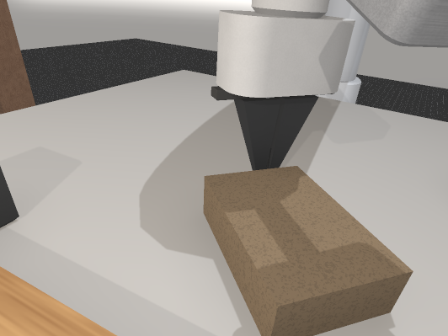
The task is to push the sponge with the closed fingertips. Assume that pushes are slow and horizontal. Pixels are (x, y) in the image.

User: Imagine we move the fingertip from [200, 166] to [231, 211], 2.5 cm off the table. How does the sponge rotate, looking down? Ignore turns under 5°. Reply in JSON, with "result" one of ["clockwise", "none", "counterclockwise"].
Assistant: {"result": "counterclockwise"}
